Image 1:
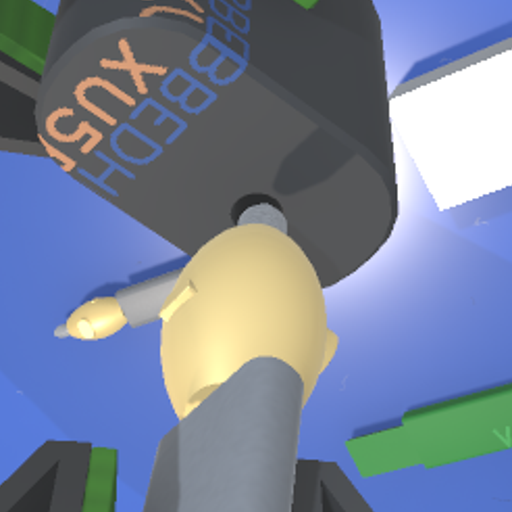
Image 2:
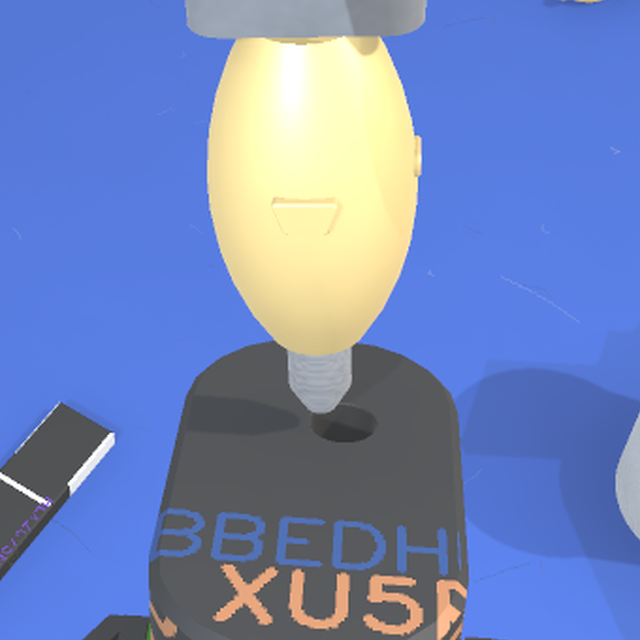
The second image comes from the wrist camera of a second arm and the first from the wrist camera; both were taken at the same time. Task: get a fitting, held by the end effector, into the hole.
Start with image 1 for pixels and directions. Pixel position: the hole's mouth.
(257, 214)
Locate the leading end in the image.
(264, 214)
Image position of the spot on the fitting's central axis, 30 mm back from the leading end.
(226, 436)
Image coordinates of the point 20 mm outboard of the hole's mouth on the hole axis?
(253, 380)
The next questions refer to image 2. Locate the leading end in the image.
(321, 402)
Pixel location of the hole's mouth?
(342, 422)
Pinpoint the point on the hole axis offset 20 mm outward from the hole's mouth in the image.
(360, 148)
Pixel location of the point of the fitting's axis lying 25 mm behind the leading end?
(307, 69)
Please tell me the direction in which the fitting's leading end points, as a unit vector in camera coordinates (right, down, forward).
[0.06, 0.76, 0.65]
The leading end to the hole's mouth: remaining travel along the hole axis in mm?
1.8 mm
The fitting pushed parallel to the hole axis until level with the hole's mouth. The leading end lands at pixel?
(319, 424)
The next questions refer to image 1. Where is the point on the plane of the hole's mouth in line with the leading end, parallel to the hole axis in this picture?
(265, 201)
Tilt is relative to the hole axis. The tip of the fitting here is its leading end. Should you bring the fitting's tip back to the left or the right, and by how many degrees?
The left, 4°
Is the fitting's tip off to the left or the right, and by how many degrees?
The right, 4°
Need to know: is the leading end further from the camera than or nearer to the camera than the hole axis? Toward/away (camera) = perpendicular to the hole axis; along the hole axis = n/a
Nearer
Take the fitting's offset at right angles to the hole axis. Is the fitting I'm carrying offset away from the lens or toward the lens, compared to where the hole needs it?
It's offset toward the lens.
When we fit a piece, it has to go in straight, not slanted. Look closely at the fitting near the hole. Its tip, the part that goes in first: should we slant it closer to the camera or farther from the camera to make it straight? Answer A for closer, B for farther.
A
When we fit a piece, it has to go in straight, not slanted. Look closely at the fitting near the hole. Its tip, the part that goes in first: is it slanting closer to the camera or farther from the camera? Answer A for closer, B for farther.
B
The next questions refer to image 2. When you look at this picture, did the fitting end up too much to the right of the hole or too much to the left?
left
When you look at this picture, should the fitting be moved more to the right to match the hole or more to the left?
right
